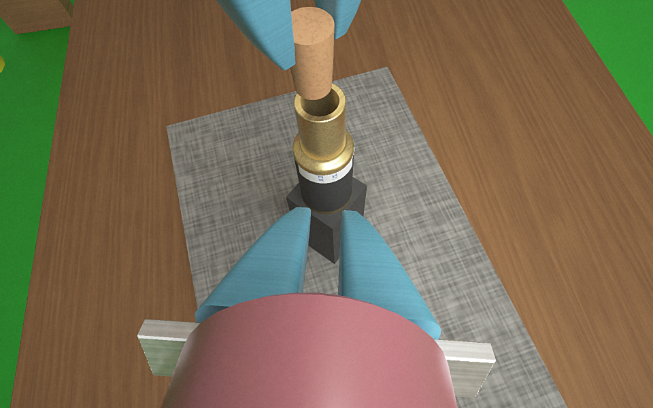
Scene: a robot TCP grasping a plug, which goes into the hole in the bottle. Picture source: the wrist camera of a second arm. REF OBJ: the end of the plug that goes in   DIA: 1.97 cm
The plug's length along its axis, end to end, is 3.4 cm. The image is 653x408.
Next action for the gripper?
Shift the plug 3 mm right and 2 mm farther from the camera. Then guide it straight in.
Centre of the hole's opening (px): (319, 100)
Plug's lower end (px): (313, 85)
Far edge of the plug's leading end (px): (312, 71)
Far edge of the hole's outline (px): (318, 85)
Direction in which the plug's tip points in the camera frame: [0.03, 0.41, 0.91]
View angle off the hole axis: 41°
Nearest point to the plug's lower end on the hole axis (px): (318, 81)
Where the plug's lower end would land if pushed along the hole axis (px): (315, 104)
